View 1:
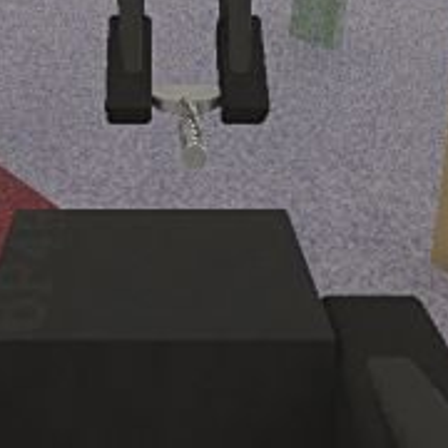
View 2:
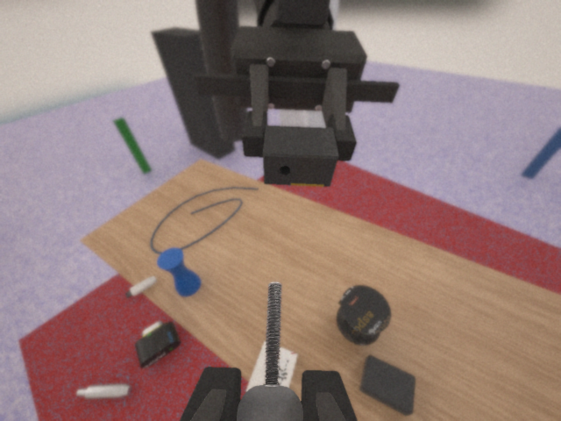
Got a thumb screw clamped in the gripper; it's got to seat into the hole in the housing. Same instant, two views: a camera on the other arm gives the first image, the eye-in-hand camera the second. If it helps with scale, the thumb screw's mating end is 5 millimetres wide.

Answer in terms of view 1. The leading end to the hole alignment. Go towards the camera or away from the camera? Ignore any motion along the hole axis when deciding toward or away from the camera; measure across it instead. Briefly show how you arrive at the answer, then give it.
View 1: leading end at (195, 156), hole at (203, 277)
View 2: leading end at (275, 284), hole at (284, 171)
Let g be the gap along the axis, d the offset away from view 1's camera, and s the offset to the right in view 1
s ≈ 1.3 mm
In view 1 it looks 19.8 mm out along the axis: 0.54 g - 0.84 d + 0.01 s = 19.8
In view 2 it looks 38.6 mm out along the axis: 0.67 g + 0.73 d - 0.13 s = 38.6
Solving: g = 49.1 mm, d = 8.0 mm
Final answer: towards
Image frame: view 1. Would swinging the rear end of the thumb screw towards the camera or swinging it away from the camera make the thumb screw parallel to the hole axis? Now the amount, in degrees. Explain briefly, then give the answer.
Leading end at (195, 156)
30 mm back along its center line: (186, 103)
If it were straight, that would be at (186, 98)
The difference has a component of 4.9 px away from the camera
At about 4.17 px/mm, that's 4.9 / 4.17 = 1.2 mm
Its rear end leans asin(1.2 / 30) = 2° that way, so its leading end points towards the camera
Final answer: 2 degrees towards
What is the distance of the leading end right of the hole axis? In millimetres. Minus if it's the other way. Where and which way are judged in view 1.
1.3
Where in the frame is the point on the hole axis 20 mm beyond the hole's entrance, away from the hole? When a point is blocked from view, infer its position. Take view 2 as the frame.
(284, 205)
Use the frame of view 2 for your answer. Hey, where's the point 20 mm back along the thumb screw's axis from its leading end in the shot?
(272, 351)
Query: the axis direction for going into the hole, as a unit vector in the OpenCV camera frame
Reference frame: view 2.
[0.02, -0.78, 0.62]
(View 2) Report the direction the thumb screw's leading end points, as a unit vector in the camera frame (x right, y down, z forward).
[0.03, -0.81, 0.59]
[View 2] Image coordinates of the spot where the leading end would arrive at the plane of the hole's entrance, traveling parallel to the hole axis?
(279, 183)
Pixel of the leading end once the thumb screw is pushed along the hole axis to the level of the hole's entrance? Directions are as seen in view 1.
(222, 342)
